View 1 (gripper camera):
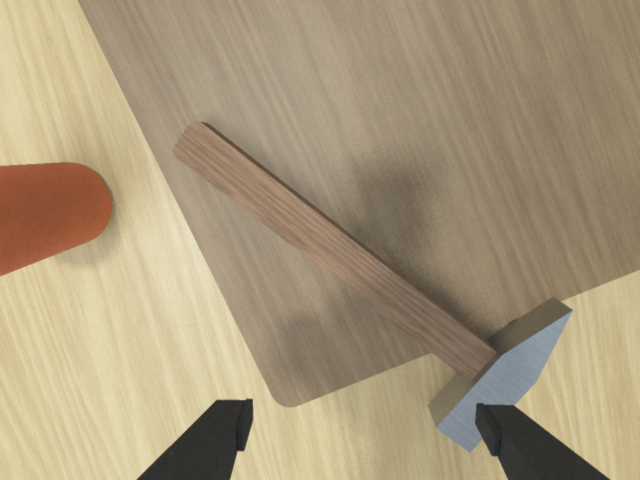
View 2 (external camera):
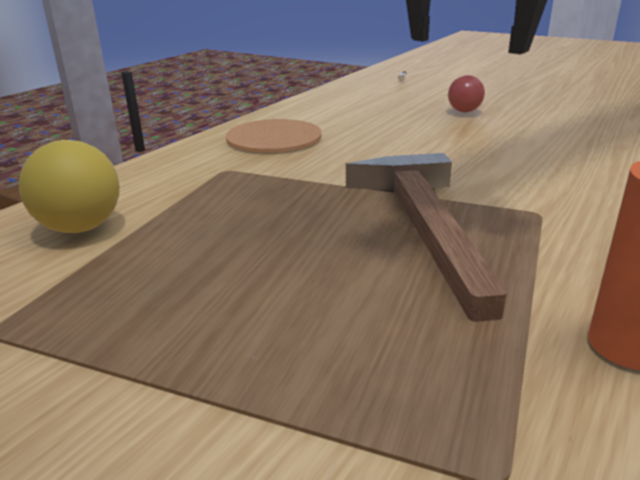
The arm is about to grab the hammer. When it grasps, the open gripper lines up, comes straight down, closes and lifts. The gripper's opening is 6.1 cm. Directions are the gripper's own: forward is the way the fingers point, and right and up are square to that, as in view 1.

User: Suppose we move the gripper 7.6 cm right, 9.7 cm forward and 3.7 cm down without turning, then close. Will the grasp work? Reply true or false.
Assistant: false

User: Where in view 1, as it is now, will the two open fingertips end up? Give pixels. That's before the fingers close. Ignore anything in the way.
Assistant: [444, 380] and [573, 382]
